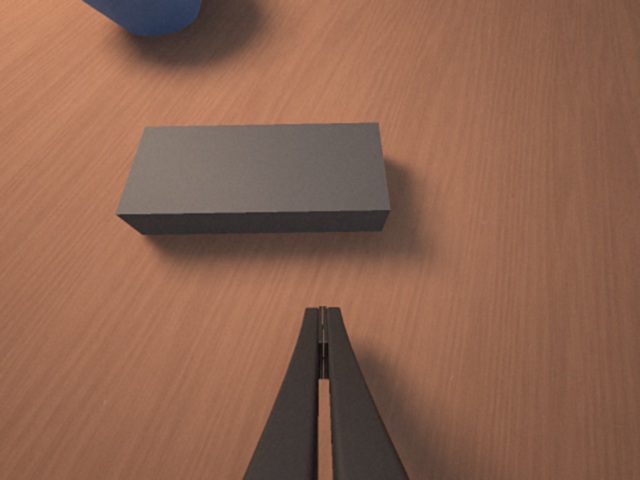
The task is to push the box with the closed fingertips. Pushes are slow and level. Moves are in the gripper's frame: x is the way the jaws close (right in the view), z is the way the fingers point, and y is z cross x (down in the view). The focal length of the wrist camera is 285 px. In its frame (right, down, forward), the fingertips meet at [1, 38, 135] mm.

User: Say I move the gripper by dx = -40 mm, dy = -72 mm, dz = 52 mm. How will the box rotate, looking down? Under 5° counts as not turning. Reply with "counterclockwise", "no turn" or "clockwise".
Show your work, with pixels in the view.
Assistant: The push goes from [322, 321] to [254, 171].
In the view, it goes mostly up.
The center of mass is at [261, 178].
The push's line passes through the center of mass.
Pushing up, through the center of mass, slides it with almost no turn.
Answer: no turn

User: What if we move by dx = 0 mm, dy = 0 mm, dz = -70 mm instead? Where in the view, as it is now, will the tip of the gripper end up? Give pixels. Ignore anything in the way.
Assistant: [325, 461]

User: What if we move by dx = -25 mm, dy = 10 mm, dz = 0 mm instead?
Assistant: [270, 341]
